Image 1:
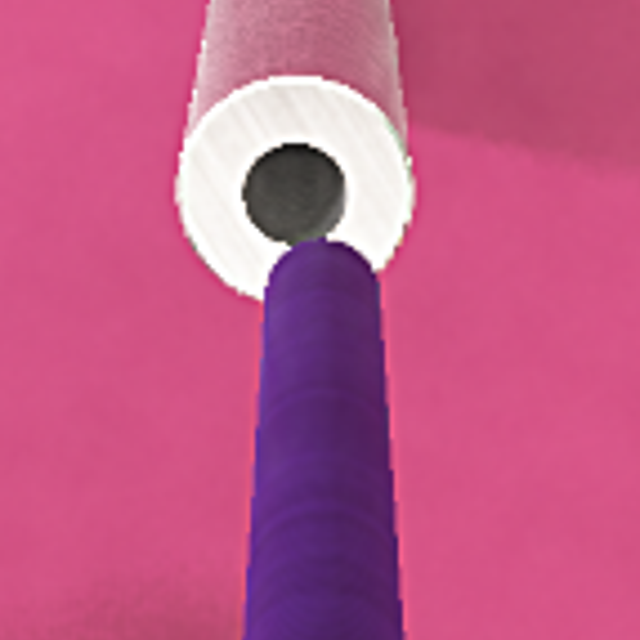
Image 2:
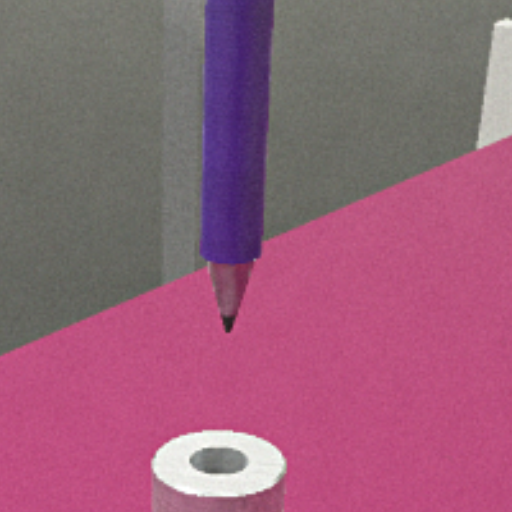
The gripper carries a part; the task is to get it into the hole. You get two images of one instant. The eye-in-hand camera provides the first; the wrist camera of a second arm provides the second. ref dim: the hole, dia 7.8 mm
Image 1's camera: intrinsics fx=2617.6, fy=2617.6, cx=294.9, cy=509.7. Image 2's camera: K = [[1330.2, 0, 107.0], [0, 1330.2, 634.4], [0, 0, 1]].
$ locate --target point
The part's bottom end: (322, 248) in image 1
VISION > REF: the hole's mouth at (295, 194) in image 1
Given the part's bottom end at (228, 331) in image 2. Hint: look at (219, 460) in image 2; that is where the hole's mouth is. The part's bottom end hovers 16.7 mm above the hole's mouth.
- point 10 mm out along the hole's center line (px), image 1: (294, 233)
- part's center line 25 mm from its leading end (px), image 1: (322, 374)
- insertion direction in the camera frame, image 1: [0.01, -0.38, 0.92]
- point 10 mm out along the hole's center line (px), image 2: (221, 389)
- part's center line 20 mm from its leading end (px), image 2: (234, 166)
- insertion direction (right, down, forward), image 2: [0.02, 0.81, 0.59]
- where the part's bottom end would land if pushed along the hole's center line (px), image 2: (223, 453)
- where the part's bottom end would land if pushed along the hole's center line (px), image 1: (321, 181)
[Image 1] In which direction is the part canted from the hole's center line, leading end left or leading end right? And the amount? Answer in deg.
0°
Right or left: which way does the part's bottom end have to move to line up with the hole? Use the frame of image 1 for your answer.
left
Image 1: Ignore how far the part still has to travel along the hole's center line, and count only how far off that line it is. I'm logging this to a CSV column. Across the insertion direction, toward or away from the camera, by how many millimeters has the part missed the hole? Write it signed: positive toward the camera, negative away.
1.0
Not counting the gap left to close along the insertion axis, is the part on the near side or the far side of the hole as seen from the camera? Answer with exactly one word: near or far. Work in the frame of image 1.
near
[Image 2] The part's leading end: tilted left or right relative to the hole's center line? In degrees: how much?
0°
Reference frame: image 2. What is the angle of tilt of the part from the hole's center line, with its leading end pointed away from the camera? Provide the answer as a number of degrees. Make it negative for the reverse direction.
0
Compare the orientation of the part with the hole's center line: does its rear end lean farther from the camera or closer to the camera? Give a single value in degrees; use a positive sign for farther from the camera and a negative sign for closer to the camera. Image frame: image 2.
0
